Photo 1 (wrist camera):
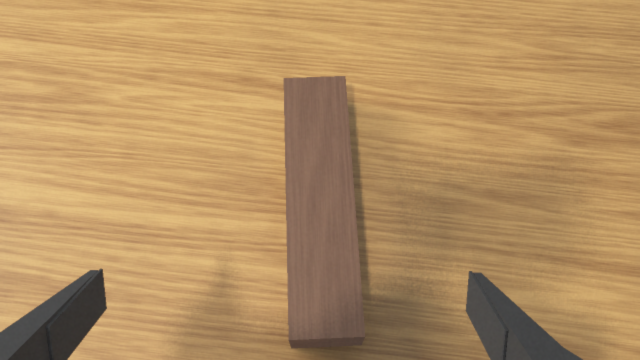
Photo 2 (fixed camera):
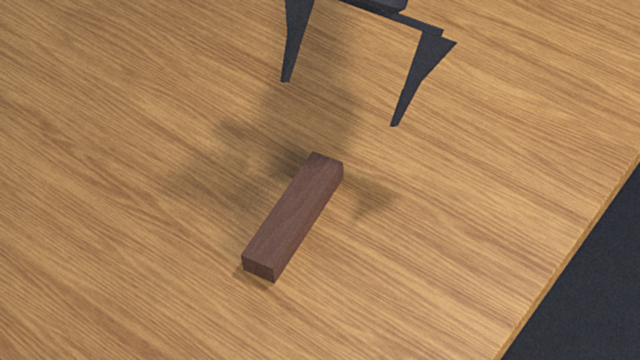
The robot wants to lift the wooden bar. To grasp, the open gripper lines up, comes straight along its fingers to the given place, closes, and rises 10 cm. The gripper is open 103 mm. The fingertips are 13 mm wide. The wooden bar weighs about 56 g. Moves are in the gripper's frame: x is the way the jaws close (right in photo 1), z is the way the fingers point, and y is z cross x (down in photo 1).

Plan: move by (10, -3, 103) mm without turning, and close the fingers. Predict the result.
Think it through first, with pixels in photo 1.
Open fingertips: (211, 184) and (434, 185)
Their height above the table: 23 mm
Way in: clear.
The fingers overlap it by 6 mm from their tips.
Width at the pads: 31 mm
Once gripped, the pads press on it head-on.
Weight: about 56 g
Center of mass: (320, 203)
The pads can hold that.
Answer: It's held firmly, and lifts cleanly.
